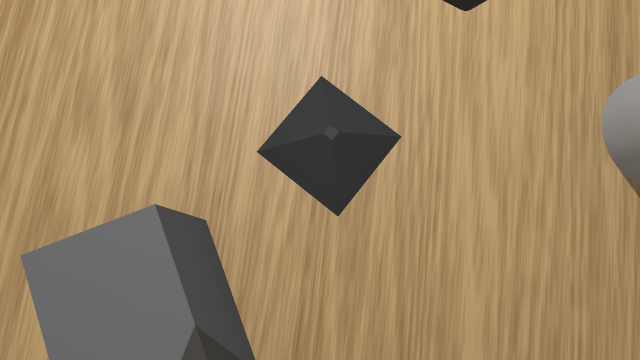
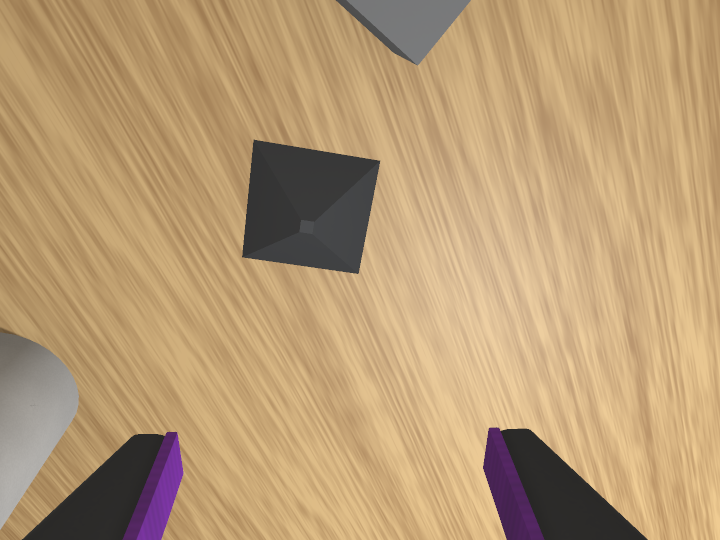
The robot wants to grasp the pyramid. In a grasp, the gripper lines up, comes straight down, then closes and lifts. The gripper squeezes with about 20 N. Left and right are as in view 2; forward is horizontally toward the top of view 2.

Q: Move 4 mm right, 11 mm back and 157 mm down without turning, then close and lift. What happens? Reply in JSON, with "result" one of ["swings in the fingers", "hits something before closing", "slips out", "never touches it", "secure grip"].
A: {"result": "hits something before closing"}

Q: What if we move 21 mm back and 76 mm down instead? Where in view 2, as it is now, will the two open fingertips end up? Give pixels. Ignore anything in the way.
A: (250, 332) and (420, 331)

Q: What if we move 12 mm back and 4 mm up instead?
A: (184, 521) and (484, 515)

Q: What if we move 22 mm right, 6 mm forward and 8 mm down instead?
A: (304, 393) and (590, 390)
